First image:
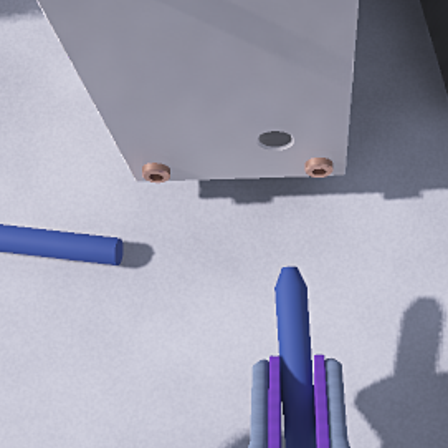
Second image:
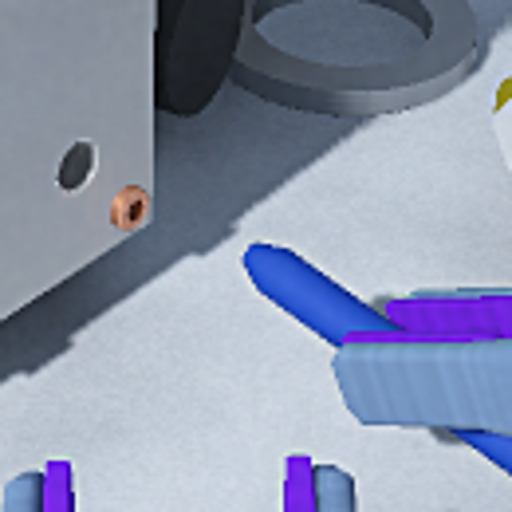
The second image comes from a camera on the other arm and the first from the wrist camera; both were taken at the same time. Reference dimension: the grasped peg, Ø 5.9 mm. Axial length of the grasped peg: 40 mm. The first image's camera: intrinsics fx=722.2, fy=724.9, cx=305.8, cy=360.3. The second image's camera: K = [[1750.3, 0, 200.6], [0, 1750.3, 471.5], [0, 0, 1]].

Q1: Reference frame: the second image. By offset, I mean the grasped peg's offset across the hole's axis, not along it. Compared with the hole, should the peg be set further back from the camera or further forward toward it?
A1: Further forward
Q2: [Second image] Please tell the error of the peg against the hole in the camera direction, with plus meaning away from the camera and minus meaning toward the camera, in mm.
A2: +2 mm
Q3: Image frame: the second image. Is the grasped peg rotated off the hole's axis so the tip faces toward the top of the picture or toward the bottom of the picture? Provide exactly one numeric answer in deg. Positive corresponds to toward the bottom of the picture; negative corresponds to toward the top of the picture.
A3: -7
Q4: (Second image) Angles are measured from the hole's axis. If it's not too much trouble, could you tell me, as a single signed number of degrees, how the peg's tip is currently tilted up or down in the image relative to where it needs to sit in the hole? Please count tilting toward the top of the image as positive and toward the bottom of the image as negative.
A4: +7°
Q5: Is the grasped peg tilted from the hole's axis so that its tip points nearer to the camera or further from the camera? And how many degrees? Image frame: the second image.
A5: nearer, 10 deg
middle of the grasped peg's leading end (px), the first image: [289, 267]
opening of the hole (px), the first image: [275, 141]
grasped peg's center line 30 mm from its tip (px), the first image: [300, 432]
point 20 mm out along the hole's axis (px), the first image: [277, 242]
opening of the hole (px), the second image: [78, 167]
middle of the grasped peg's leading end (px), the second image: [249, 252]
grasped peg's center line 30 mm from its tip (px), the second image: [462, 406]
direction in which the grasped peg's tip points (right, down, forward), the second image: [-0.76, -0.59, 0.27]
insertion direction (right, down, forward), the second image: [-0.76, -0.47, 0.45]
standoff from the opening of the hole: 24 mm
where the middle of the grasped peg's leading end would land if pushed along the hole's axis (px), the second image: [90, 168]
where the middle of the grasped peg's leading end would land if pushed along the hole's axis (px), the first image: [286, 143]
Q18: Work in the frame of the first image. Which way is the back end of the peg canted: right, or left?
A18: It's canted right.
